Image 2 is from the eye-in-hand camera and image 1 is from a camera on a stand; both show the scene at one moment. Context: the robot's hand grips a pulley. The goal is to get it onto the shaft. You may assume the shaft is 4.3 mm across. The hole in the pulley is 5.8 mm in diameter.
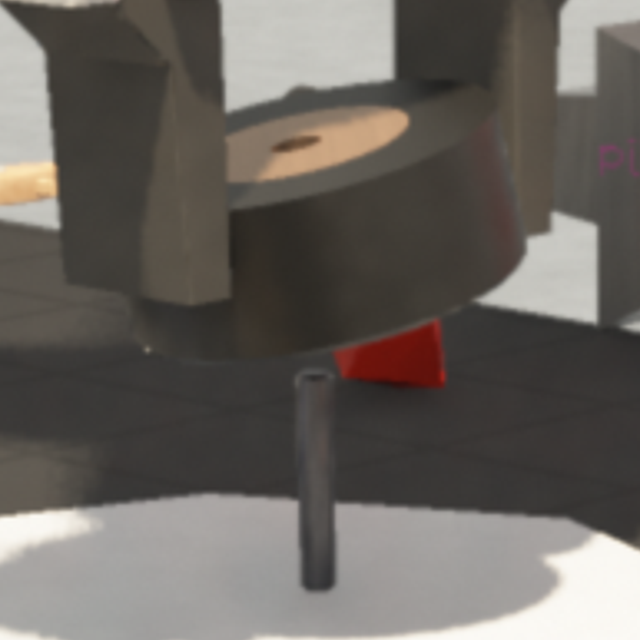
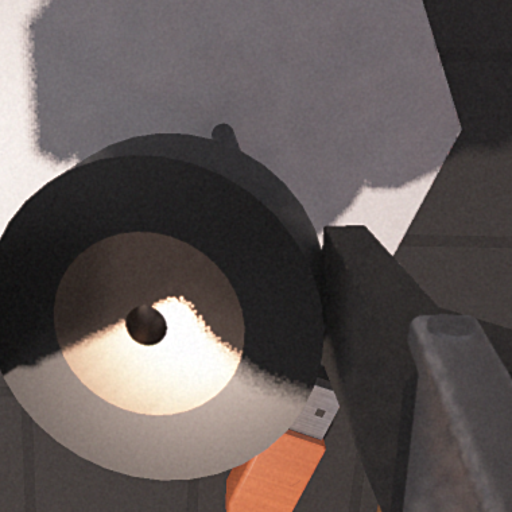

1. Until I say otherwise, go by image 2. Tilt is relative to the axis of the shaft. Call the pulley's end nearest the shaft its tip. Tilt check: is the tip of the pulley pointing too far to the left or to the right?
right
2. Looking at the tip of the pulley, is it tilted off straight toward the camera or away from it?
Away
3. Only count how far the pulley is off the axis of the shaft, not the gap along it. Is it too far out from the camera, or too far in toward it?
Too far out from the camera, 11 mm.
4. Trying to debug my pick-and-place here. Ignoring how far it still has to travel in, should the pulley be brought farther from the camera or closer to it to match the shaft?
Closer
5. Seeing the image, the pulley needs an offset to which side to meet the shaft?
The right
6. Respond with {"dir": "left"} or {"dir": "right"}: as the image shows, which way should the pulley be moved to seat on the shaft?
{"dir": "right"}
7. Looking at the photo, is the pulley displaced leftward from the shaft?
Yes
